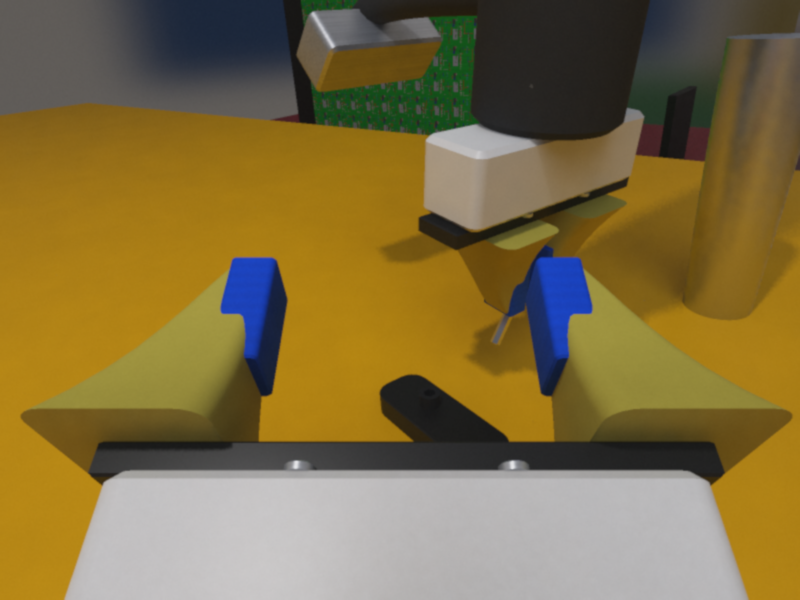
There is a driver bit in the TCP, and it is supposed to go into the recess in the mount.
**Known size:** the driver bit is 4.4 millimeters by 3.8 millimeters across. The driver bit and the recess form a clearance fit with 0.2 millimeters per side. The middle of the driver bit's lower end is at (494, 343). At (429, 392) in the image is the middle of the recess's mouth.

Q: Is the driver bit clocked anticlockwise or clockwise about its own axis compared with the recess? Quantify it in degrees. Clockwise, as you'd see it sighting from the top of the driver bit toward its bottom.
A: Unclear from this view: probably between 22° clockwise and 13° anticlockwise. I'd look again from closer, or from another side.
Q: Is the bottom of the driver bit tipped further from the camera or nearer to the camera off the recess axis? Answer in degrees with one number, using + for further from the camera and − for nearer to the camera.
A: -25
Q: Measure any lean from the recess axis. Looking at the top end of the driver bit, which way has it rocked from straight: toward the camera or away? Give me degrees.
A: Away from the camera, 25°
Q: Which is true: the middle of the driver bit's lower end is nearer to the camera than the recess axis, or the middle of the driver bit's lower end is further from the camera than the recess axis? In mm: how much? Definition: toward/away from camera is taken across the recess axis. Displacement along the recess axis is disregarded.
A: further, 32.7 mm
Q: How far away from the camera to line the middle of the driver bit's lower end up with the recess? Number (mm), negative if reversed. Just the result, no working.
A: -32.7
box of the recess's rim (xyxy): [424, 389, 435, 396]
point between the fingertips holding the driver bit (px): (519, 298)
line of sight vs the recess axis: 53°
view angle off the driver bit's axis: 85°
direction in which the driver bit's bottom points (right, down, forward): [-0.40, 0.91, 0.08]
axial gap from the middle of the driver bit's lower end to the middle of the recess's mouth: 2.5 mm
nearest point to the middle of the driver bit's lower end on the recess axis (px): (429, 387)
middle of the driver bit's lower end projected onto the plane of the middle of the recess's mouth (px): (494, 348)
